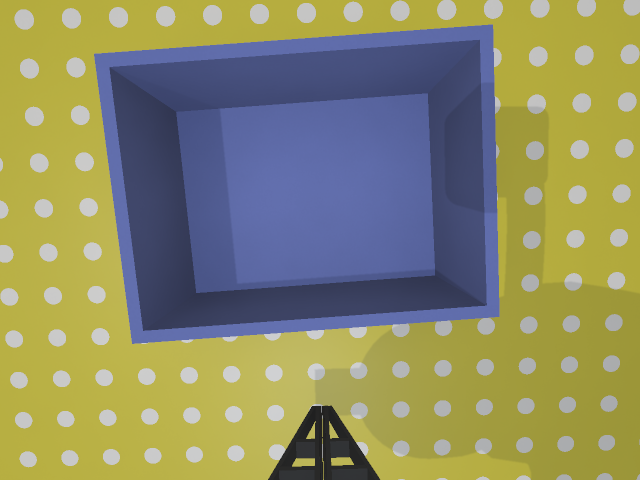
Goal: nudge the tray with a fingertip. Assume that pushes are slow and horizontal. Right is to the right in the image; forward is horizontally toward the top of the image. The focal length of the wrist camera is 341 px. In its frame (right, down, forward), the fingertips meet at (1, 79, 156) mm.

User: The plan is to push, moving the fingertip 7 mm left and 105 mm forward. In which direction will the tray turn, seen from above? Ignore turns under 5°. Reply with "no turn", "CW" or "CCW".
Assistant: no turn

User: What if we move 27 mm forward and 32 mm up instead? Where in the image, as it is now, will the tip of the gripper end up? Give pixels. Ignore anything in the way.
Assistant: (323, 394)

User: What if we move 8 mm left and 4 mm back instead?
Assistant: (303, 420)
